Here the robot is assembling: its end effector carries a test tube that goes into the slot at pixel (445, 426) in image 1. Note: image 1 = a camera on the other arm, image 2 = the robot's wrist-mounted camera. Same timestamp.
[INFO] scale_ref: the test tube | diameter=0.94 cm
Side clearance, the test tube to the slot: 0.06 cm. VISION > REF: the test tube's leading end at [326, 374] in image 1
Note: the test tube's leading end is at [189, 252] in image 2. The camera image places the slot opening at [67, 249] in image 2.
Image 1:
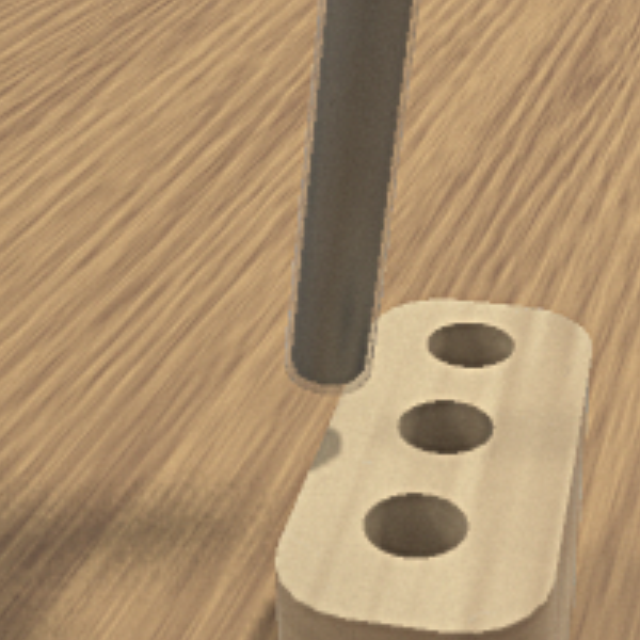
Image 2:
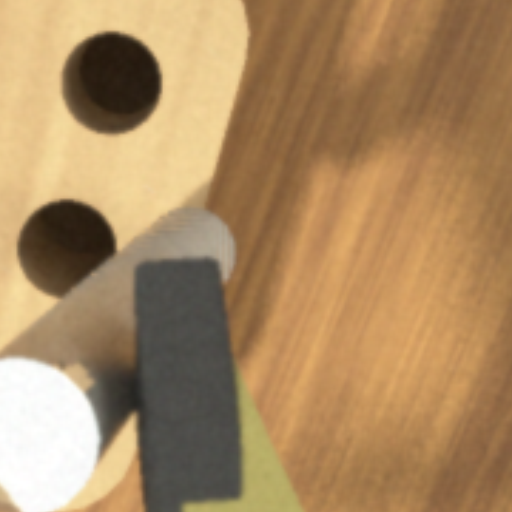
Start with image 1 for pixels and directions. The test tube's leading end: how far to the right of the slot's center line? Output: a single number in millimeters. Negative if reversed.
-12.7
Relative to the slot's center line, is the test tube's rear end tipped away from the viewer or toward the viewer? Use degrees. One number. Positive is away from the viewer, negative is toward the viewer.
0.7
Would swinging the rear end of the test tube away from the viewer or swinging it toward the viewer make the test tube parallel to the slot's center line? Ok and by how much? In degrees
Toward, 0.7 degrees
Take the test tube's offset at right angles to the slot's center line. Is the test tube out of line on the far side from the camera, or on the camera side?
On the camera side, 1.6 mm.
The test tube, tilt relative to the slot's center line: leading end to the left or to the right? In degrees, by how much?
Left, 6.9 degrees
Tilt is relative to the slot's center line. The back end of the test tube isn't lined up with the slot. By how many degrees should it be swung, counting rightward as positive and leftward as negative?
-6.9°
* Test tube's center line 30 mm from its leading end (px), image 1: [357, 110]
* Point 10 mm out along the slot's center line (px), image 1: [447, 348]
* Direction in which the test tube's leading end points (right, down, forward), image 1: [-0.11, 0.87, 0.48]
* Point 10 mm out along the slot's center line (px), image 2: [61, 262]
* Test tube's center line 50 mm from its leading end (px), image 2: [111, 337]
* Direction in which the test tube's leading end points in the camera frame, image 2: [0.15, -0.22, 0.96]
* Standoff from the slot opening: 7.8 mm
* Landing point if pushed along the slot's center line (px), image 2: [189, 242]
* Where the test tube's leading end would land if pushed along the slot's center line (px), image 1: [328, 434]
